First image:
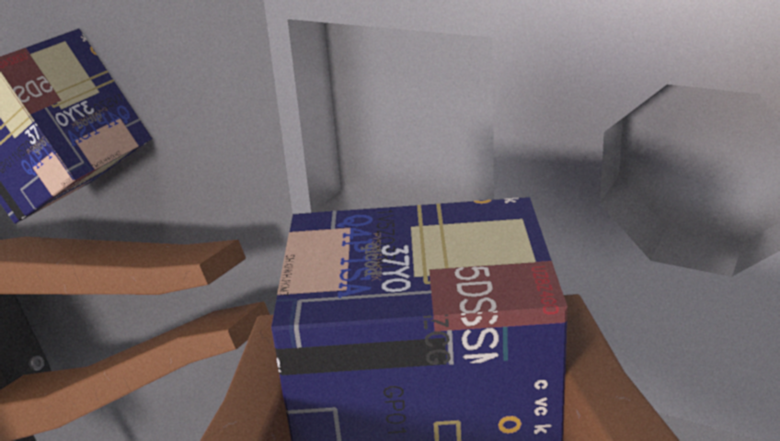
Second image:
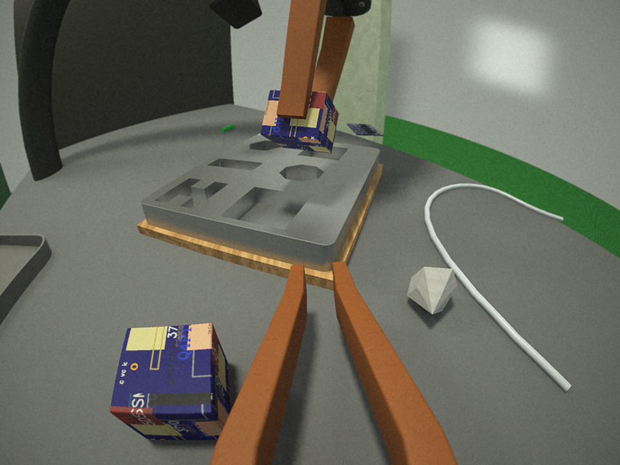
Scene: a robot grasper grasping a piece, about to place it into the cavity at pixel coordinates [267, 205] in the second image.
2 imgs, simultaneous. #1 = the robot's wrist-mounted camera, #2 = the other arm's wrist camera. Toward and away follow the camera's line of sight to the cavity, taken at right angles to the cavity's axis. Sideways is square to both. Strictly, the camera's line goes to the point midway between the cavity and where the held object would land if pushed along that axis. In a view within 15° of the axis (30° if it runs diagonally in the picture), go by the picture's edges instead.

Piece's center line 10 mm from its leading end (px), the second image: (300, 129)
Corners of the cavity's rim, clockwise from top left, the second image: (219, 215), (254, 186), (311, 196), (284, 229)
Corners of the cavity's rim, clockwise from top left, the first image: (287, 19), (492, 37), (494, 252), (311, 213)
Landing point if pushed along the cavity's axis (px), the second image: (298, 193)
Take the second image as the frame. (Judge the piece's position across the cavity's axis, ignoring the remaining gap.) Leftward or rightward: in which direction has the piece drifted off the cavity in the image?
Rightward
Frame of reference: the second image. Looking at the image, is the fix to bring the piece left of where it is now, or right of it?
The fix is to bring it left.
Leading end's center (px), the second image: (297, 144)
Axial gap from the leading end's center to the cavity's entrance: 33.6 mm
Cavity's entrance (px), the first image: (391, 135)
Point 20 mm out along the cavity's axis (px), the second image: (265, 175)
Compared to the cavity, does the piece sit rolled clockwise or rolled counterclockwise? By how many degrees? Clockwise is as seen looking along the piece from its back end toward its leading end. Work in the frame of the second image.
1 deg counterclockwise
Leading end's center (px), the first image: (417, 302)
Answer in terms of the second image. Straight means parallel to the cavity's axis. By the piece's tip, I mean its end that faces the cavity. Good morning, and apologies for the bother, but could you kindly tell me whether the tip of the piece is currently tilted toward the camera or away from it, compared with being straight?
Toward
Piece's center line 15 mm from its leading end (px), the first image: (422, 362)
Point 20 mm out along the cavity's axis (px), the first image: (336, 178)
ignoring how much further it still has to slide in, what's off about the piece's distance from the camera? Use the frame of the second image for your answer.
it's too far
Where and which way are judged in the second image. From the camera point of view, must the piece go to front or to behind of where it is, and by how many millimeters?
To front, 15.0 mm
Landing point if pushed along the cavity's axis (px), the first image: (499, 209)
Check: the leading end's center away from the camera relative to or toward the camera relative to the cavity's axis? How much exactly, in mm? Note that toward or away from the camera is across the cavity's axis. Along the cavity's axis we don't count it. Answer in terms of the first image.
6.9 mm toward
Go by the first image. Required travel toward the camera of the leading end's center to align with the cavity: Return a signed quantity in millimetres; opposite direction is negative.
-6.9
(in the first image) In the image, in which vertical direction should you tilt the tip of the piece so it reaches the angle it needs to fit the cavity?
Down
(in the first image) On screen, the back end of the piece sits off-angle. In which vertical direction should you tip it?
Up
